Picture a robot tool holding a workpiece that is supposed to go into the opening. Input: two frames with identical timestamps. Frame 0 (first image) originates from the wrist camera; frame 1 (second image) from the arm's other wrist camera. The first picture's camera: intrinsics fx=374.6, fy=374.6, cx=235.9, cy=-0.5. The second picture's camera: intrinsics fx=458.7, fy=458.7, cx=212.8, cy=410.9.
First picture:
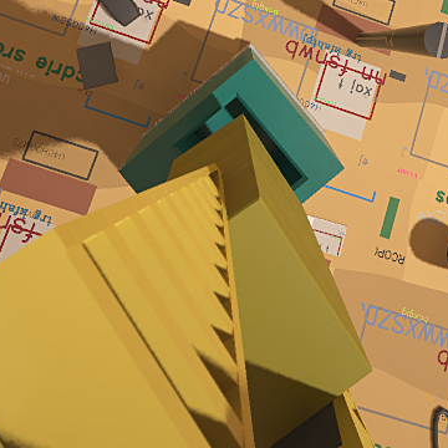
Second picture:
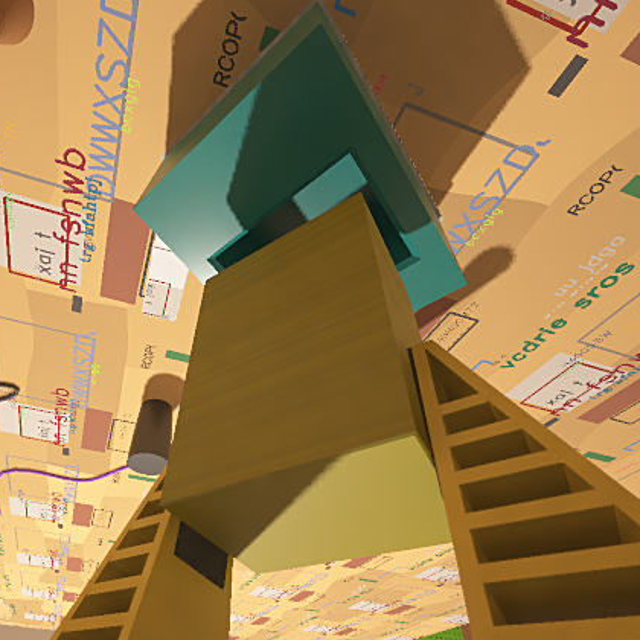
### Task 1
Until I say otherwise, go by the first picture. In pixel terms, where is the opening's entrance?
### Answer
[239, 162]
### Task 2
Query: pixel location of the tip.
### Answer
[238, 182]
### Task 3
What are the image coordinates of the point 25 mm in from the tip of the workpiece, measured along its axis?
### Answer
[241, 211]
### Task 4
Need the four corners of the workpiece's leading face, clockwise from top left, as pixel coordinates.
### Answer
[175, 159], [242, 114], [301, 205], [234, 252]
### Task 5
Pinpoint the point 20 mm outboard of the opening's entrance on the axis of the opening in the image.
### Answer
[239, 181]
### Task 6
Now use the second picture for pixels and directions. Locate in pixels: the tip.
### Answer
[305, 287]
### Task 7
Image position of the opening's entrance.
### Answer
[310, 259]
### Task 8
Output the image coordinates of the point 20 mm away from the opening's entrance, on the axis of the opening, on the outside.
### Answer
[310, 291]
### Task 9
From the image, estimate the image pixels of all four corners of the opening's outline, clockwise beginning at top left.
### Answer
[213, 260], [349, 155], [413, 258], [281, 335]
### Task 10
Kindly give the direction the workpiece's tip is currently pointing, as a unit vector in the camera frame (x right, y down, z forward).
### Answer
[0.11, -0.75, 0.65]
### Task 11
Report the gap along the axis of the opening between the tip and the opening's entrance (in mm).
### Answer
18.2
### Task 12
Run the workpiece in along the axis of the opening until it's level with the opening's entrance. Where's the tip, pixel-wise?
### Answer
[306, 258]
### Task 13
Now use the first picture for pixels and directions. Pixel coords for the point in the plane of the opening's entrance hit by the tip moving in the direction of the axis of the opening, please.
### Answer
[238, 165]
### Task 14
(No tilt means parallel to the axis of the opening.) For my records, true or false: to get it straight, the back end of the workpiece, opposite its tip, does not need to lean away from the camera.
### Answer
False
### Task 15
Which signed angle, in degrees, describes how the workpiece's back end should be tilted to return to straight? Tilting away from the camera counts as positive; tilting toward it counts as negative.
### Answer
+2°
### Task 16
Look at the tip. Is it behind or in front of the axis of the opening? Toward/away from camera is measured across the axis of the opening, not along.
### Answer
Behind
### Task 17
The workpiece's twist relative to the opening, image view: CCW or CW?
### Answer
CW
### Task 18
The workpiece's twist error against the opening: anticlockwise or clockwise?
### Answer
The twist error is clockwise.
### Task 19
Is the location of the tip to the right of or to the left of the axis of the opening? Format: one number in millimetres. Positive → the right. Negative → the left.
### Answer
-0.3
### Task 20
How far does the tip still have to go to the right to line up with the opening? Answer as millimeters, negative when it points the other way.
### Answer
0.3
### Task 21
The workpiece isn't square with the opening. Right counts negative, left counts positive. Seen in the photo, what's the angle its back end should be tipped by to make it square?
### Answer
3°
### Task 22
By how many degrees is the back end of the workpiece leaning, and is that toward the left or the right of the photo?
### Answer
3°, toward the right.
